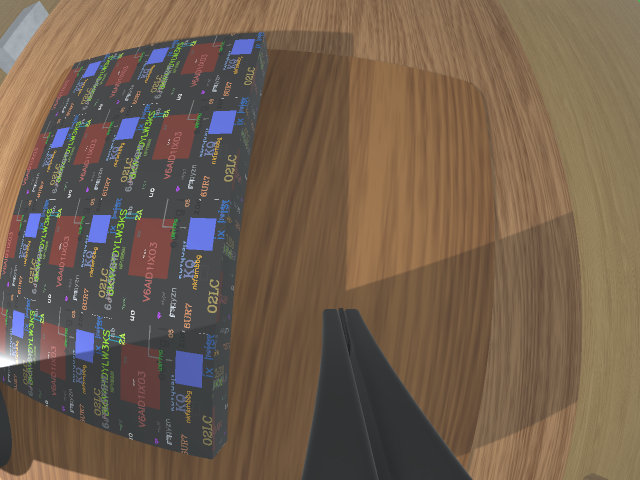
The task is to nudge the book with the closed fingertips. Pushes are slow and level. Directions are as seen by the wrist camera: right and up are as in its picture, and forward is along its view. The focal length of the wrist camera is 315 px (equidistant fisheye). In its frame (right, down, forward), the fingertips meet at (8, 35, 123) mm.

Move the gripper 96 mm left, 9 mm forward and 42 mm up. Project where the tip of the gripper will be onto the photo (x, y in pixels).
(134, 227)

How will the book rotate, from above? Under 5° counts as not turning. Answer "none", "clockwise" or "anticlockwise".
none

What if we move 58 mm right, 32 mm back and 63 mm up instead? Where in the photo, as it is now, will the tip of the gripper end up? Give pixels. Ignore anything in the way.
(514, 160)

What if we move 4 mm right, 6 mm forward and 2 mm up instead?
(348, 319)
